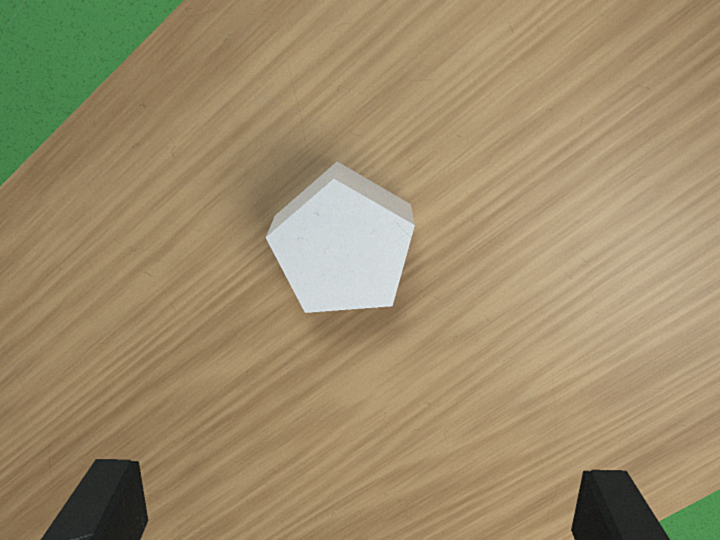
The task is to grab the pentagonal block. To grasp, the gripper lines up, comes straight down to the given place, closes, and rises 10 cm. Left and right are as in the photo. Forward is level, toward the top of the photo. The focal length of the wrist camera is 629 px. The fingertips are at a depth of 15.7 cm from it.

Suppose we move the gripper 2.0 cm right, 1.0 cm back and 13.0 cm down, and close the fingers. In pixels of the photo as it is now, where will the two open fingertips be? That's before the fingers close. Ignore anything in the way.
[287, 295] and [530, 300]

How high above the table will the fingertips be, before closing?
1.4 cm

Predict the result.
A finger catches its edge, and pushes it aside.
